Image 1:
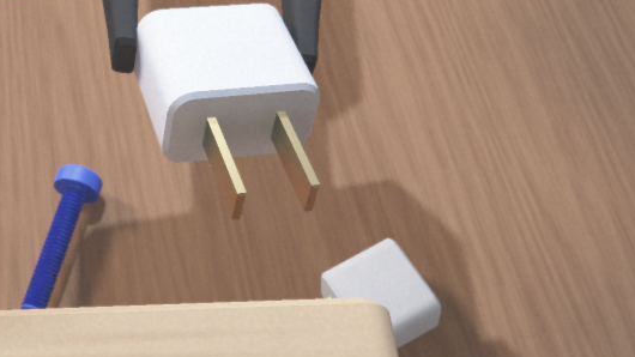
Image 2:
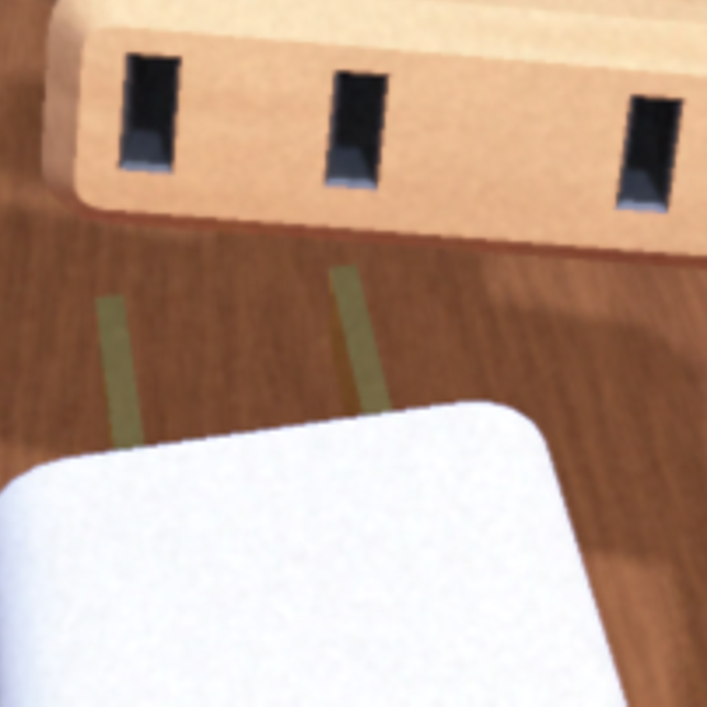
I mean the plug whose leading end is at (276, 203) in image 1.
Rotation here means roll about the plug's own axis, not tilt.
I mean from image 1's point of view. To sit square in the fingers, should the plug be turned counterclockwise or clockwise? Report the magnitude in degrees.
1 degree clockwise

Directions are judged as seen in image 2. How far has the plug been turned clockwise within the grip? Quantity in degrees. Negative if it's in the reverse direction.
+1

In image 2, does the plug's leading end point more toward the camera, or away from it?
away
